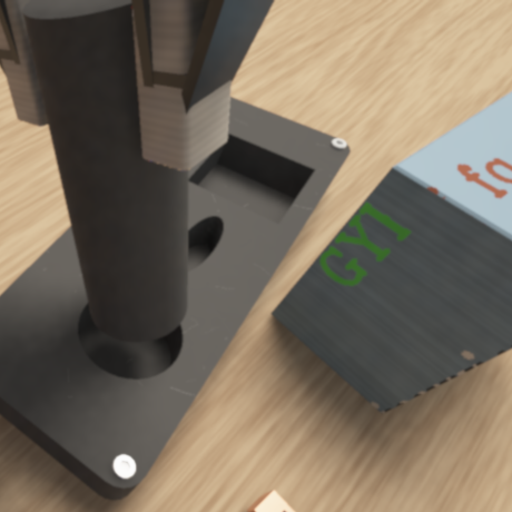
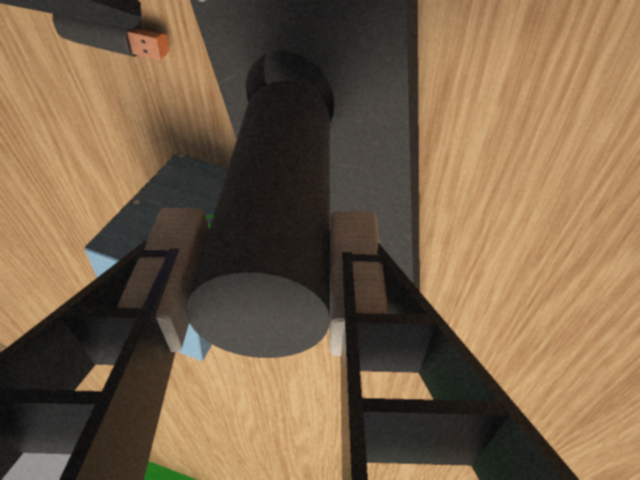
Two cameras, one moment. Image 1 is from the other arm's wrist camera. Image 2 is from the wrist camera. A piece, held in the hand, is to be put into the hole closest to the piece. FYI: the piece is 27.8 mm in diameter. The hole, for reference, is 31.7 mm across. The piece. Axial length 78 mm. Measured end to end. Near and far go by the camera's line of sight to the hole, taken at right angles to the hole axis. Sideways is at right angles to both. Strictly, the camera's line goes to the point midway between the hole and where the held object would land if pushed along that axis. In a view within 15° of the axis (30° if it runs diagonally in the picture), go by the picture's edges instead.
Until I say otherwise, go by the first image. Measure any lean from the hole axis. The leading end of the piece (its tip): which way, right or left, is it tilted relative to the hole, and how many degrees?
Right, 16°
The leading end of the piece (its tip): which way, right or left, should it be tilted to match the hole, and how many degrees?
Left, 16°
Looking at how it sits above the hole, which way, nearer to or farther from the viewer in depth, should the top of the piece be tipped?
Toward the viewer
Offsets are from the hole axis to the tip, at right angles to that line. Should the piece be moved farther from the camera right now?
No
